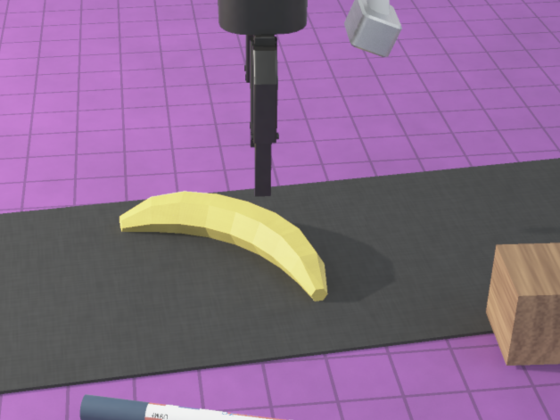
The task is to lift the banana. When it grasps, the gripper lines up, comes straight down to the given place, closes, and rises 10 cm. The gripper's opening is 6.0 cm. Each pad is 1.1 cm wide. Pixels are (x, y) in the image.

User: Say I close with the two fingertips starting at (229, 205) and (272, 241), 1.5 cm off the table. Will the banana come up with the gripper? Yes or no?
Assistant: No
